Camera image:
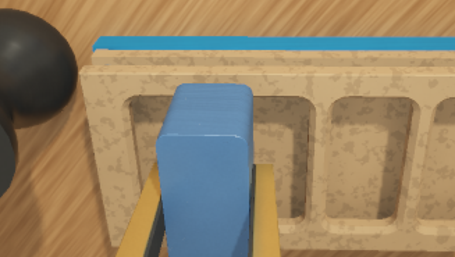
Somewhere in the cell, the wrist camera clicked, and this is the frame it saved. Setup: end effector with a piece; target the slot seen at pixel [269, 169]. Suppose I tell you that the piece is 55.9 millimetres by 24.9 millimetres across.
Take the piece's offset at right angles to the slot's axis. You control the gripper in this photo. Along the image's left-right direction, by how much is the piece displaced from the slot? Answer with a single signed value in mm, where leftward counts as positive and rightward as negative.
+19 mm
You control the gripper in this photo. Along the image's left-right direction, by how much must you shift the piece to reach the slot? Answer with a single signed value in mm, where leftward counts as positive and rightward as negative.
-19 mm
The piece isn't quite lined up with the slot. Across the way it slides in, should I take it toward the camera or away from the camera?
away
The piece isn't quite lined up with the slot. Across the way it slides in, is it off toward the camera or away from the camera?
toward
